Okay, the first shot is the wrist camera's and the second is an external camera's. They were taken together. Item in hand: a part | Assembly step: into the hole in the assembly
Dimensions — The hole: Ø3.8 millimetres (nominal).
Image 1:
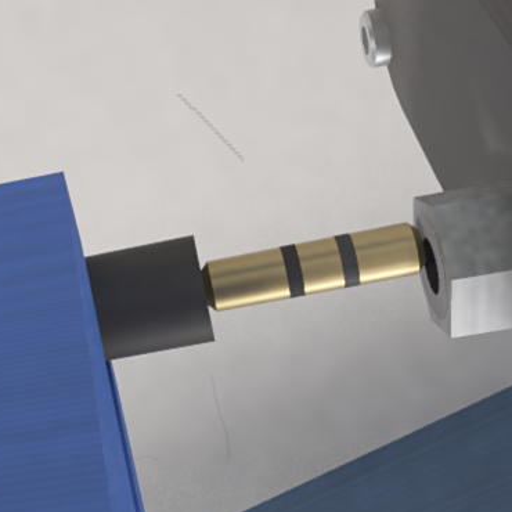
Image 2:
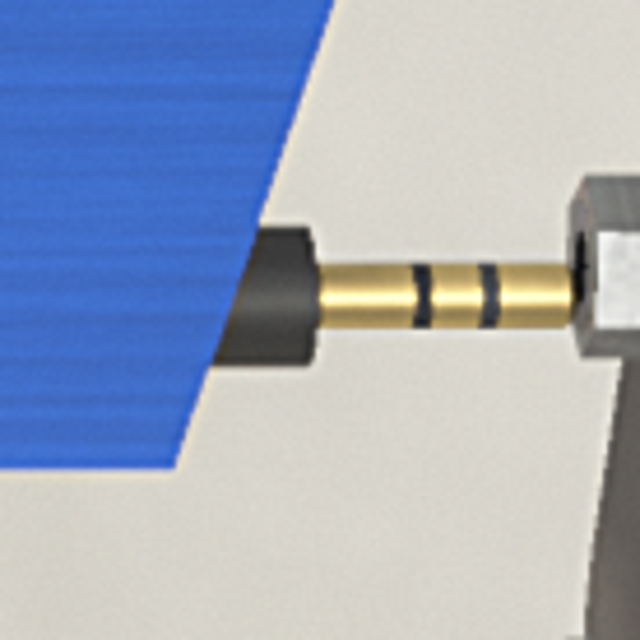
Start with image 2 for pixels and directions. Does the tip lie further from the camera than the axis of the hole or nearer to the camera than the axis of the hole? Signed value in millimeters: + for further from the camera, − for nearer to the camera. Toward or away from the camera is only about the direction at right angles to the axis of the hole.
+1.3

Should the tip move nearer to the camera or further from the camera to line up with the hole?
nearer

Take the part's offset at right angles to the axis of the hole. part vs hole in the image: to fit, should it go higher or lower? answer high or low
high

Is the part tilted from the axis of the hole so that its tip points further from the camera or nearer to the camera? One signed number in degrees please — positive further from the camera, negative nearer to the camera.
+1
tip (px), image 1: (420, 246)
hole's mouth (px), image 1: (431, 265)
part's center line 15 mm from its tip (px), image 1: (189, 290)
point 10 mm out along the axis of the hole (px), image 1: (272, 293)
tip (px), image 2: (573, 294)
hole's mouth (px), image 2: (581, 266)
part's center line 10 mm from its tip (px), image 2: (383, 295)
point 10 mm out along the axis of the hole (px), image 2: (390, 264)
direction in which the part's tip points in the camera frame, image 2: [1.00, 0.00, 0.07]
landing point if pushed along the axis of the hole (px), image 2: (577, 294)
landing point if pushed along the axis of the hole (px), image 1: (422, 246)
